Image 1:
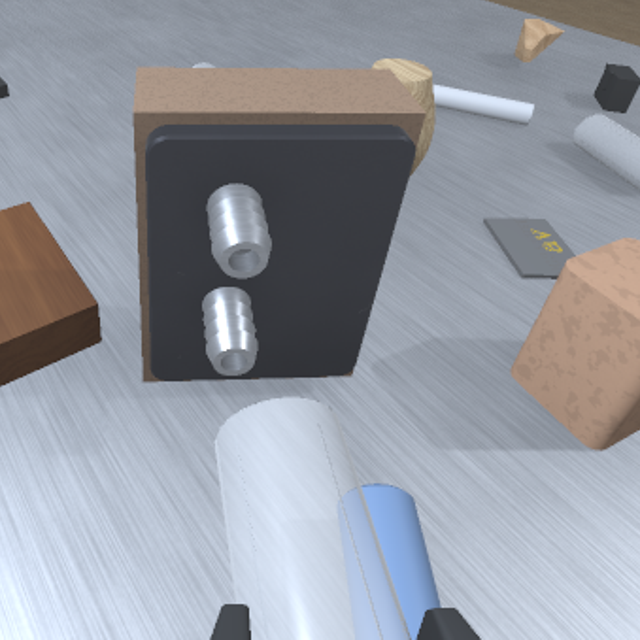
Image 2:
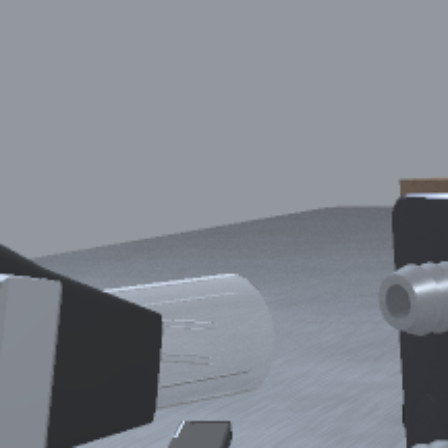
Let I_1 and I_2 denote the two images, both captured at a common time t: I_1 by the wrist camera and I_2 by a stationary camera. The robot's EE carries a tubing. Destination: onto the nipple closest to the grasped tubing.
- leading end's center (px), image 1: [276, 434]
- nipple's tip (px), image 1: [244, 260]
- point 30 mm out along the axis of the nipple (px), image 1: [269, 402]
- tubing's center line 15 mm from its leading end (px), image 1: [304, 553]
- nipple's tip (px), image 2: [397, 301]
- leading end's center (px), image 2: [237, 332]
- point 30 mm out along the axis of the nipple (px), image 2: [254, 319]
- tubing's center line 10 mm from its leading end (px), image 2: [185, 340]
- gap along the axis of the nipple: 33.9 mm
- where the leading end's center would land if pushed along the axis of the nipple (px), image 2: [401, 311]
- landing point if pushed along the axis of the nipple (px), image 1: [246, 266]

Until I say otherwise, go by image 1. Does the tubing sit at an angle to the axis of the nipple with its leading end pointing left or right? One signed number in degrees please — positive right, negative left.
-3

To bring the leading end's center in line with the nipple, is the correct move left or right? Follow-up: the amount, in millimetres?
0.3 mm left

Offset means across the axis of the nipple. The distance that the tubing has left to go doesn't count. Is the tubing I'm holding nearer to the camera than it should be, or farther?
It's farther than it should be.

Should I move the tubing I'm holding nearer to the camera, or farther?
I should move it nearer.

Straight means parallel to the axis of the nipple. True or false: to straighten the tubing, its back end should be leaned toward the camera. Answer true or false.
true
